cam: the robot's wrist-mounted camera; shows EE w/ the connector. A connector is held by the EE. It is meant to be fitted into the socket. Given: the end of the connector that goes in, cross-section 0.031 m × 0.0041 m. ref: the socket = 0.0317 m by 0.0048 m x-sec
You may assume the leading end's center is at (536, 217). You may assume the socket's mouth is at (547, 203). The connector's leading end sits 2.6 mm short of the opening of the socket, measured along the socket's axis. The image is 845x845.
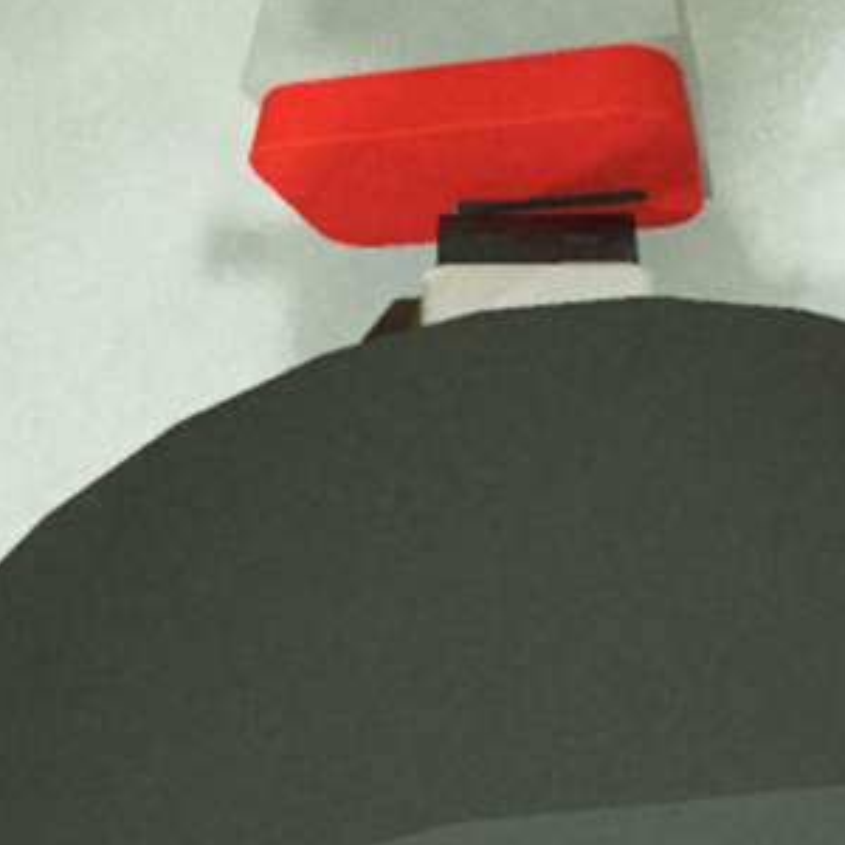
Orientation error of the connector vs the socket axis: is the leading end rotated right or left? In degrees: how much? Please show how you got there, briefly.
Leading end at (536, 217)
10 mm back along its center line: (537, 282)
If it were straight, that would be at (534, 280)
The difference has a component of 3.2 px right
At about 6.62 px/mm, that's 3.2 / 6.62 = 0.5 mm
Its back end leans asin(0.5 / 10) = 3° that way, so its leading end points left
Answer: Left, 3°
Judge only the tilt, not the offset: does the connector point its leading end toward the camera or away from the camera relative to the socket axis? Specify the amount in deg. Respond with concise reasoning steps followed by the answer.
If it were straight, the connector would be seen about 66° from end-on
It's seen about 70° from end-on
Its back end leans 70 - 66 = 4° away from the camera, so its leading end points toward the camera
Answer: Toward, 4°
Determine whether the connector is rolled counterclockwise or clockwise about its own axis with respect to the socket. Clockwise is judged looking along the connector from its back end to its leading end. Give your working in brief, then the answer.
Across its leading end, its midline runs from (438, 218) to (634, 217)
Matched to the socket, that would run from (443, 227) to (633, 207)
So it's rolled about 16° clockwise
Answer: Clockwise
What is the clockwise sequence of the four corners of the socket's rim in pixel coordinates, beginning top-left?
(449, 204), (644, 188), (649, 201), (458, 216)
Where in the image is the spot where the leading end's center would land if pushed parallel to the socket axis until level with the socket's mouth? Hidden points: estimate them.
(536, 202)
